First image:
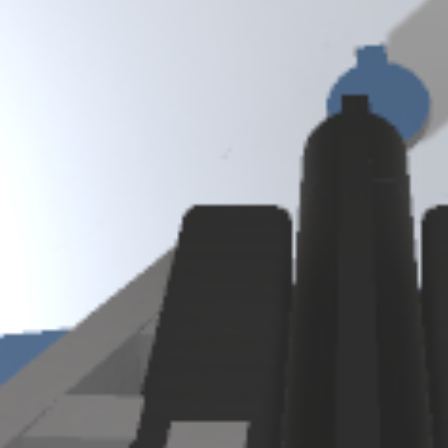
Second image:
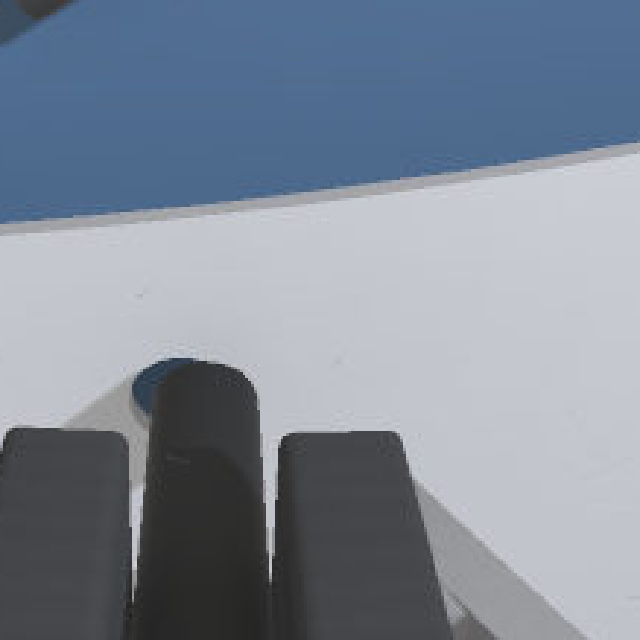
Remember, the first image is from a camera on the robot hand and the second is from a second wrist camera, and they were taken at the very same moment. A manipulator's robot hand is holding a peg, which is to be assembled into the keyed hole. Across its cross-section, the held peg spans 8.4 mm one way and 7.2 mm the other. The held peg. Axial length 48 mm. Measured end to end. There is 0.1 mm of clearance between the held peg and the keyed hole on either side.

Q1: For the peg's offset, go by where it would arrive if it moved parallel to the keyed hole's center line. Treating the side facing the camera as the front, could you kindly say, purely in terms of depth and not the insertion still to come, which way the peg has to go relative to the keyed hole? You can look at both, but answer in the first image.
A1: Toward the front
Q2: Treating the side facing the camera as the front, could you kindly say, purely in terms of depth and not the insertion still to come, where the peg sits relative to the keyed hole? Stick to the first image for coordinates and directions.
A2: Behind it
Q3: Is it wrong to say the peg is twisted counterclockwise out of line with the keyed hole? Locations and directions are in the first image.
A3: Yes
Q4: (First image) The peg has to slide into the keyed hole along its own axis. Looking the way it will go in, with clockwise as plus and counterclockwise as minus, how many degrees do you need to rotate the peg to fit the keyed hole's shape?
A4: -8°
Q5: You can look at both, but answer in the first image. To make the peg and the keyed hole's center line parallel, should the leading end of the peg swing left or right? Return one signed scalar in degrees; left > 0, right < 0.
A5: 0
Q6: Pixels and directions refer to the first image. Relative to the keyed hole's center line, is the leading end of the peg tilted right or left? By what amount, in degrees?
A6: 0°
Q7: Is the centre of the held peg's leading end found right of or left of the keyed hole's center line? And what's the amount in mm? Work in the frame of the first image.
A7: left, 1.7 mm
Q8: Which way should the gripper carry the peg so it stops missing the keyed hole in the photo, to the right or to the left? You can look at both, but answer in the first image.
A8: It should carry it to the right.
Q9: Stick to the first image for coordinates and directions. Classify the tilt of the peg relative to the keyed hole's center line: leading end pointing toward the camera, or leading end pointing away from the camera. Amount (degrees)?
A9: 0°
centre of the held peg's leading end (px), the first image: (355, 157)
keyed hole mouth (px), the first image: (378, 110)
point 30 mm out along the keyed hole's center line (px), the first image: (389, 328)
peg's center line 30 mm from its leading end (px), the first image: (356, 397)
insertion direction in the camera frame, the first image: [0.00, -0.38, 0.93]
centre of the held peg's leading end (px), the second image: (205, 402)
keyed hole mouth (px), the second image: (181, 400)
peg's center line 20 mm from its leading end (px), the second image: (202, 604)
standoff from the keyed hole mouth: 3.3 mm
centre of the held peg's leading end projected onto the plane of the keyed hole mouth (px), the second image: (205, 376)
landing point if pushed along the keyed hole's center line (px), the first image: (354, 138)
